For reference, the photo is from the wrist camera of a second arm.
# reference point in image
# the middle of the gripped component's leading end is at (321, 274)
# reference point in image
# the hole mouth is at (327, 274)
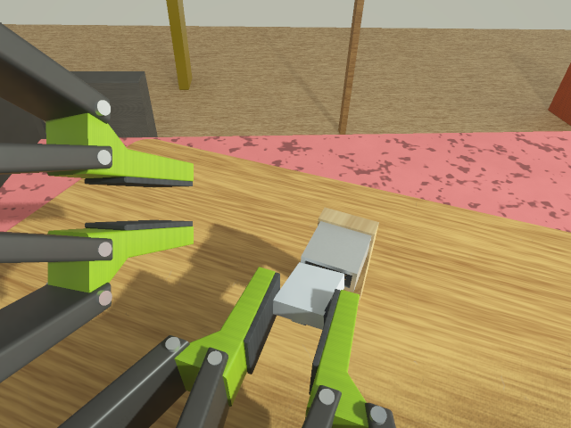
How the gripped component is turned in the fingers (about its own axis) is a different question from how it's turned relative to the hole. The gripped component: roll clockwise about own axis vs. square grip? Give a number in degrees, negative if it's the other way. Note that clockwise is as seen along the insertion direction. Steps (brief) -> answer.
Across its leading end, its midline runs from (300, 268) to (344, 280)
Square in the fingers, that would run from (300, 265) to (344, 282)
So it's rolled about 9° counterclockwise
So: -9
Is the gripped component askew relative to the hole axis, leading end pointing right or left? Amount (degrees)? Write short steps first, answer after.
Leading end at (321, 274)
20 mm back along its center line: (302, 306)
If it were straight, that would be at (305, 309)
The difference has a component of 4.2 px left
At about 2.59 px/mm, that's 4.2 / 2.59 = 1.6 mm
Its back end leans asin(1.6 / 20) = 5° that way, so its leading end points right
So: 5° right
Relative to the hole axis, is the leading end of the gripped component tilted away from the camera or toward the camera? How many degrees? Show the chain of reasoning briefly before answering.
If it were straight, the gripped component would be seen about 49° from end-on
It's seen about 47° from end-on
Its back end leans 49 - 47 = 2° toward the camera, so its leading end points away from the camera
So: 2° away
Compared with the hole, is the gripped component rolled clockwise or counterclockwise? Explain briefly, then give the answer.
Across its leading end, its midline runs from (300, 268) to (344, 280)
Matched to the hole, that would run from (300, 265) to (344, 282)
So it's rolled about 9° counterclockwise
So: counterclockwise
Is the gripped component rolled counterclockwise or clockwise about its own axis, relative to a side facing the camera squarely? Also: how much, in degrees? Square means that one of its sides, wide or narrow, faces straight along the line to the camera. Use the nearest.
25° counterclockwise
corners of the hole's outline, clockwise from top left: (304, 260), (352, 275), (349, 288), (303, 273)
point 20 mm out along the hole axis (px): (311, 309)
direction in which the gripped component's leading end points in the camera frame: [0.45, -0.51, 0.73]
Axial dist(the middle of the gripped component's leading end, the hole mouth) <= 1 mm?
yes
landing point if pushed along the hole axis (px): (322, 272)
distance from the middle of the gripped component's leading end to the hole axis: 2.1 mm
